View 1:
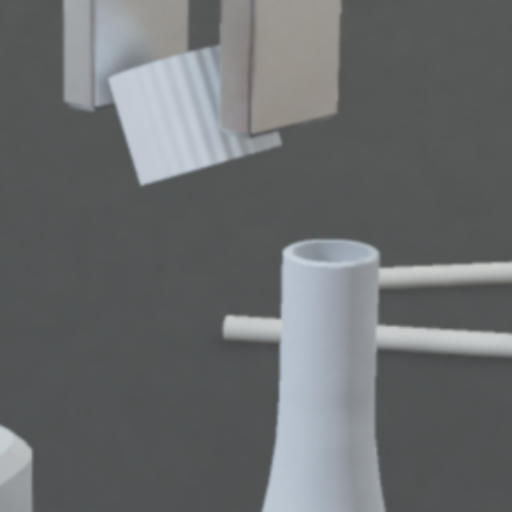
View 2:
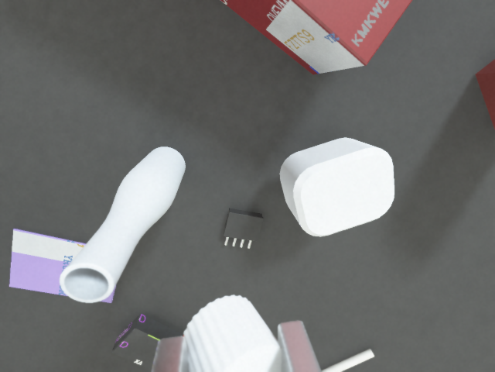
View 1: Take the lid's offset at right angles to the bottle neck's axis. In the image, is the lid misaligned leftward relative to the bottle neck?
Yes
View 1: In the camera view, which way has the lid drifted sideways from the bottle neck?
To the left
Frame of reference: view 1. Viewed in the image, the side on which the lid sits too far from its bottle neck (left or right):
Left
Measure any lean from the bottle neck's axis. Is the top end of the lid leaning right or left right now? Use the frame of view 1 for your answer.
Left
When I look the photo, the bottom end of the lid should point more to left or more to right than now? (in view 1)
left
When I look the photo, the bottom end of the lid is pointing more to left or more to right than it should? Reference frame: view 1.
right
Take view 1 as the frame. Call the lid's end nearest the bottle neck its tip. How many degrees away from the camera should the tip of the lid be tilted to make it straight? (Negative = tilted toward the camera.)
12°
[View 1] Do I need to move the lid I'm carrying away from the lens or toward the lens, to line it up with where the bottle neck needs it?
I need to move it toward the lens.
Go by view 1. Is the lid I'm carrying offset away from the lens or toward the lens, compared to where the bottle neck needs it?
It's offset away from the lens.
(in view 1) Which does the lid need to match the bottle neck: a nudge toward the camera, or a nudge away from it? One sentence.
It needs a nudge toward the camera.
